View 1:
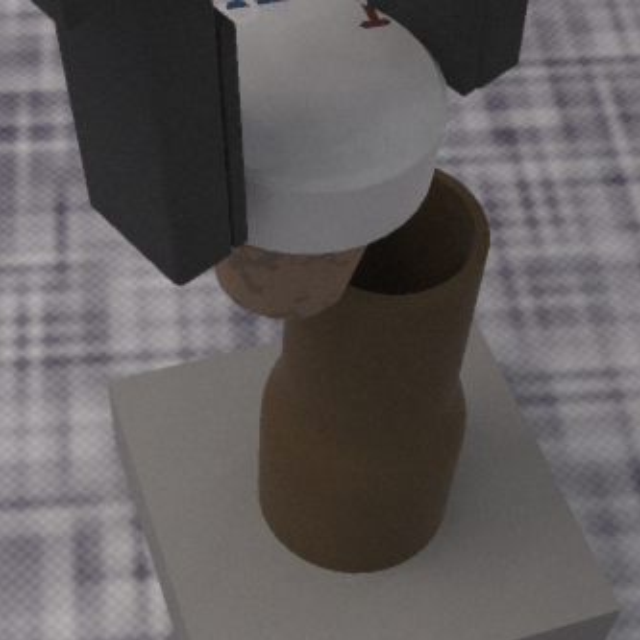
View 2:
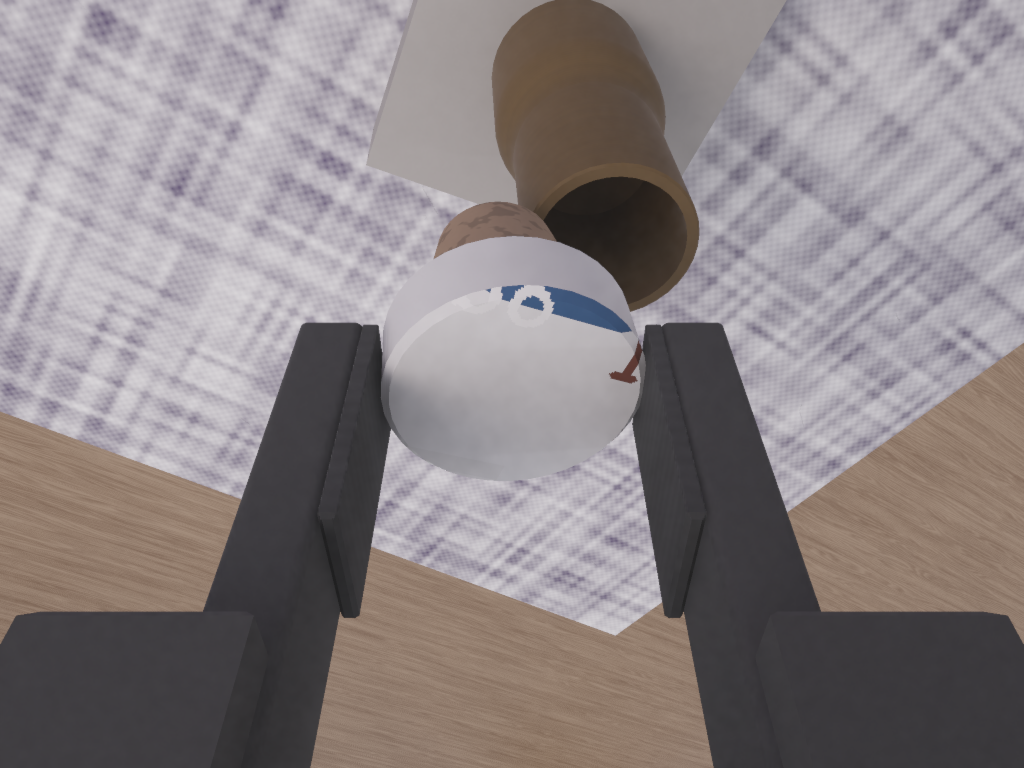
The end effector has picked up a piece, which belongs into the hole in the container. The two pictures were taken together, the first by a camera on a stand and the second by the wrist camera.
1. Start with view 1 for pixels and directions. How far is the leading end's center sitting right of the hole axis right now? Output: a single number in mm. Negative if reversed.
-14.2
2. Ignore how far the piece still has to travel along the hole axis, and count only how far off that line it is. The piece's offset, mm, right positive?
-14.2 mm
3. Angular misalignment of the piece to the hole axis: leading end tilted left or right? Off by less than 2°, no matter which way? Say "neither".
Left
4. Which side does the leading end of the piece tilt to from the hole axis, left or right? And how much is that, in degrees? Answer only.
Left, 3°
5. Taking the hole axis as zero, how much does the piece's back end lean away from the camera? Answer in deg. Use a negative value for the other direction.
+1
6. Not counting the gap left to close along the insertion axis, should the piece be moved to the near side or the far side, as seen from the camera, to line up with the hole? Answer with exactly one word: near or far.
far
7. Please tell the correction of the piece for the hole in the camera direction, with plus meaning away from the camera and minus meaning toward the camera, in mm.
+12.3 mm
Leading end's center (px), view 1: [281, 266]
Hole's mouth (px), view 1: [389, 227]
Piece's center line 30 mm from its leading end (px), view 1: [303, 96]
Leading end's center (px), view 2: [495, 253]
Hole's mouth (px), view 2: [611, 246]
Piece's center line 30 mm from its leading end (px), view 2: [514, 386]
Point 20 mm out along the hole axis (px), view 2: [630, 321]
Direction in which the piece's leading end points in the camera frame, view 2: [-0.09, -0.68, 0.73]
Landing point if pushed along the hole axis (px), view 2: [494, 240]
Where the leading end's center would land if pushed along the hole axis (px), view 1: [281, 285]
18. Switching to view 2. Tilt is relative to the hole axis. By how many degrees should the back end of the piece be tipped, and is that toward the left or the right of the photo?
3°, toward the left.
